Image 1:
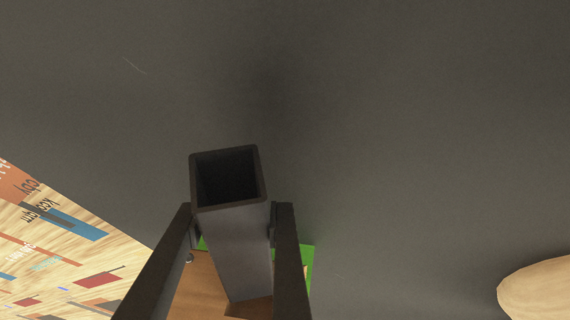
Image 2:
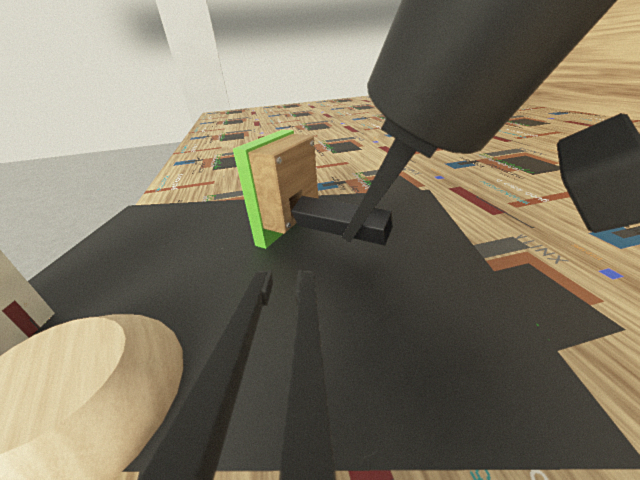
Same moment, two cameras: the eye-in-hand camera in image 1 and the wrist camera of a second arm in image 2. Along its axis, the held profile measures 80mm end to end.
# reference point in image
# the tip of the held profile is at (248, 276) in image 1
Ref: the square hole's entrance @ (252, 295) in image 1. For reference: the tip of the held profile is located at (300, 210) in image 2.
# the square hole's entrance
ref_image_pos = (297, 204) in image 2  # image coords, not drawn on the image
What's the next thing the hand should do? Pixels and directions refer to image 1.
Roll the held profile 20° clockwise, as seen from its back end. Move the held profile 8 mm closer to the camera. Then guide it straight in.
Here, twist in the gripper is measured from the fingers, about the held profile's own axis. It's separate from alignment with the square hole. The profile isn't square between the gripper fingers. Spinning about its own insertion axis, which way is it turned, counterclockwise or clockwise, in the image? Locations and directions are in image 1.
counterclockwise
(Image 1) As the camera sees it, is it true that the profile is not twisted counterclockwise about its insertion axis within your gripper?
No
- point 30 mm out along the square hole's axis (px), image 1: (246, 269)
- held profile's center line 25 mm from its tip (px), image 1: (244, 254)
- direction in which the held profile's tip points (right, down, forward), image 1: [0.00, 0.60, 0.80]
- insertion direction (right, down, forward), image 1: [0.01, 0.61, 0.80]
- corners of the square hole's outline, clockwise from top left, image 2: (288, 198), (302, 189), (304, 210), (291, 220)
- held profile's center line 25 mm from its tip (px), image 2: (324, 215)
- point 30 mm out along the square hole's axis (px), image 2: (327, 210)
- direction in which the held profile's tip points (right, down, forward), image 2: [-0.87, -0.21, 0.45]
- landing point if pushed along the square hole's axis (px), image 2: (299, 210)
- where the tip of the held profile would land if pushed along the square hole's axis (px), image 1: (249, 276)
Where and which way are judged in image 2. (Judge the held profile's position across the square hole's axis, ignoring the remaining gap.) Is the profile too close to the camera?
No.
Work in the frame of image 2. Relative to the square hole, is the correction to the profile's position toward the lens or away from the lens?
Toward the lens
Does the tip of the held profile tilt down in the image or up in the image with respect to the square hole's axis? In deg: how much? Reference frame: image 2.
0°
